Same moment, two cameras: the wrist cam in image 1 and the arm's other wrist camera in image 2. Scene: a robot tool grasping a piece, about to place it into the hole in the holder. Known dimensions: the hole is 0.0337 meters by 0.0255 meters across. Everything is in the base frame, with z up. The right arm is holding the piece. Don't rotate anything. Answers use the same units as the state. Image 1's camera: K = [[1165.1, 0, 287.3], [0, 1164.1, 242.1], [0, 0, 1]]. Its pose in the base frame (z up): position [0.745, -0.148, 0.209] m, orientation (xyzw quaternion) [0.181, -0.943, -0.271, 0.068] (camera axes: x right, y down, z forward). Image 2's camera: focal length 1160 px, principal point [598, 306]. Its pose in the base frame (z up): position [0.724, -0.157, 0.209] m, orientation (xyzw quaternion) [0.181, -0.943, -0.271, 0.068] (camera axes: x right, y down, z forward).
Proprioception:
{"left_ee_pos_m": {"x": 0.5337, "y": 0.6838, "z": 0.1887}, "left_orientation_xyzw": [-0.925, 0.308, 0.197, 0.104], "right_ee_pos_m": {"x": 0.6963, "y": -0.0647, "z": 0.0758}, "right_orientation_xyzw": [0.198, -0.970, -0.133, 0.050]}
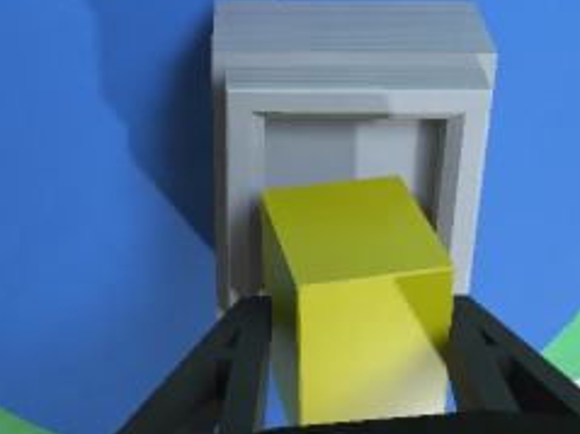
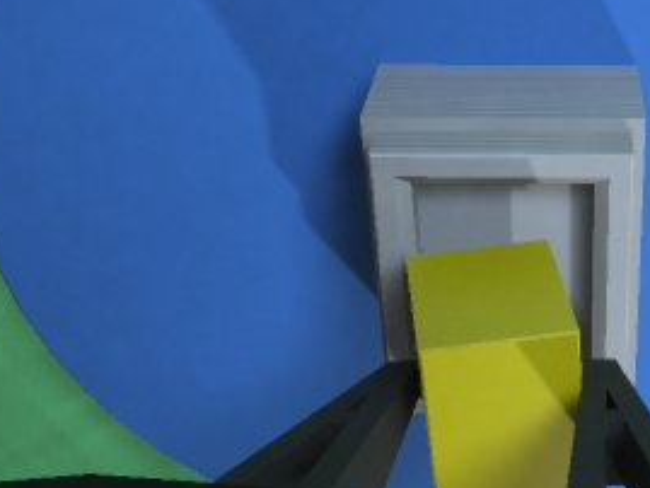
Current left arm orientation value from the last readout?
[-0.925, 0.308, 0.197, 0.104]

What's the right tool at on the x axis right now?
0.6963 m

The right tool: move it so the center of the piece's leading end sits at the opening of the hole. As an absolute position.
{"x": 0.6950, "y": -0.0700, "z": 0.0729}
